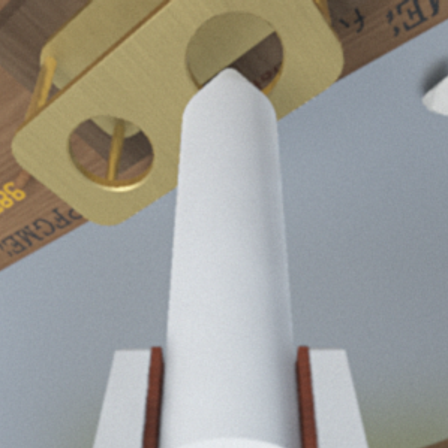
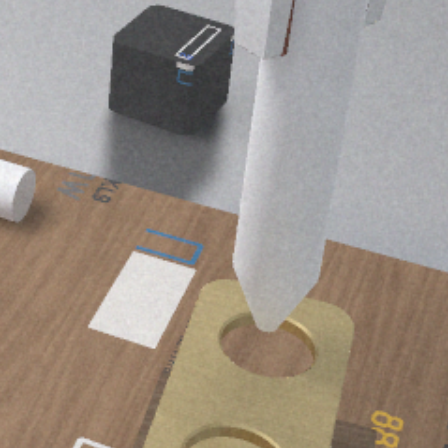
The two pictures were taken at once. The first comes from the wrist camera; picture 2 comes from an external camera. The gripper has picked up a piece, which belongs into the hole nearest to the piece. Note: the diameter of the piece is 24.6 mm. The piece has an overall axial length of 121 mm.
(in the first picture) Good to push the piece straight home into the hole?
Not yet. Move the piece 2 mm right. Then slide it straight in.
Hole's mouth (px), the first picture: (235, 63)
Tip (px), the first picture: (229, 79)
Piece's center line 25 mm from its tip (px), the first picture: (229, 132)
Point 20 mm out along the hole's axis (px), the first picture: (236, 103)
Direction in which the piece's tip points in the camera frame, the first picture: [0.01, -0.81, 0.58]
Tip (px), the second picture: (266, 325)
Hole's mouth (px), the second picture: (268, 343)
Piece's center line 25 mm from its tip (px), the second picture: (277, 259)
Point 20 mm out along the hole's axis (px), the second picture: (276, 292)
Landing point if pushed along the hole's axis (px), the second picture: (263, 345)
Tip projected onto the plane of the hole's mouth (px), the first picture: (229, 63)

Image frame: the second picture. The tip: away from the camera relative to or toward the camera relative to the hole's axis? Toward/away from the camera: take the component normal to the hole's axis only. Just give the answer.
Toward

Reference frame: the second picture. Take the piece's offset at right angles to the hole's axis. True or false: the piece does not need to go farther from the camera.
False

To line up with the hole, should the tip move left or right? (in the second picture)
Right

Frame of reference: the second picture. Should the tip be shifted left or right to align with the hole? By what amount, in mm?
1 mm right
